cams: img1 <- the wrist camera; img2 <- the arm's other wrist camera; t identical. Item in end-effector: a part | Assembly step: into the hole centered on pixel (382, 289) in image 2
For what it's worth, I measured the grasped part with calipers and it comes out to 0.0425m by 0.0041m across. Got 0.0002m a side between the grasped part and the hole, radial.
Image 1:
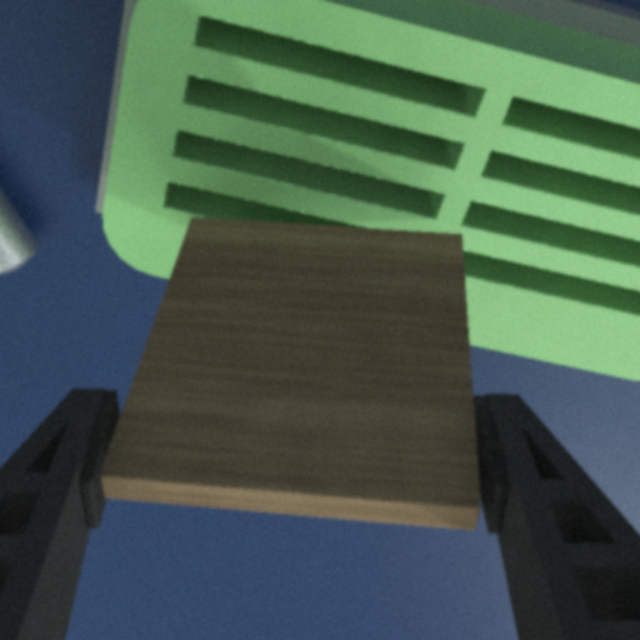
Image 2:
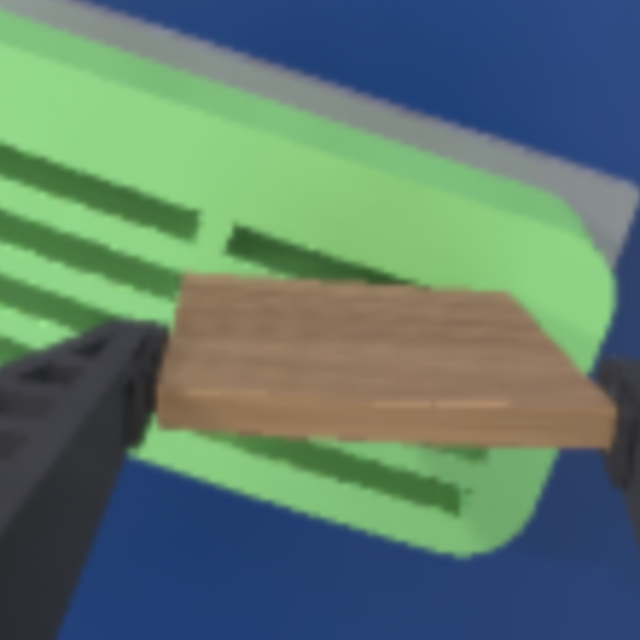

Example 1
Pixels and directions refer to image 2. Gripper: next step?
Tilt the part's back end 5.7° left and 5.2° farther from the camera, pivoting on its leading end. Roll it 13.7° clockwise, as seen from its back end. Move the part 4.6 mm right. Then slide it straight in.
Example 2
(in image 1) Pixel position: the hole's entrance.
[296, 224]
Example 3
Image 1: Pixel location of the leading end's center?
[325, 235]
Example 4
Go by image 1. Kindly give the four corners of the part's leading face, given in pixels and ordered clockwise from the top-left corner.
[191, 216], [462, 233], [459, 254], [193, 237]
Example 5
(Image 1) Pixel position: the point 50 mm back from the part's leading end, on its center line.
[290, 478]
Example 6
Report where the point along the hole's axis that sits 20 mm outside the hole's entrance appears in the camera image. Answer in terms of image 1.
[295, 290]
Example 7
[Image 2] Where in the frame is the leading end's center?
[347, 297]
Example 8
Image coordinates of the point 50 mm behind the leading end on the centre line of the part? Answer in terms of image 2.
[386, 410]
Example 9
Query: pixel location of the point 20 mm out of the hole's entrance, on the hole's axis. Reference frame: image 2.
[381, 338]
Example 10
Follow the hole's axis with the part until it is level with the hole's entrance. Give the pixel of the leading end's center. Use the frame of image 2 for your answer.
[348, 288]
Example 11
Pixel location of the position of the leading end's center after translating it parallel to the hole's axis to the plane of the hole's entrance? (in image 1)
[324, 223]
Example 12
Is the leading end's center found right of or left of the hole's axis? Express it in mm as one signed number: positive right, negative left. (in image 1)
4.6
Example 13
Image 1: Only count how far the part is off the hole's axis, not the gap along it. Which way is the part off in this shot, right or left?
It's off to the right.
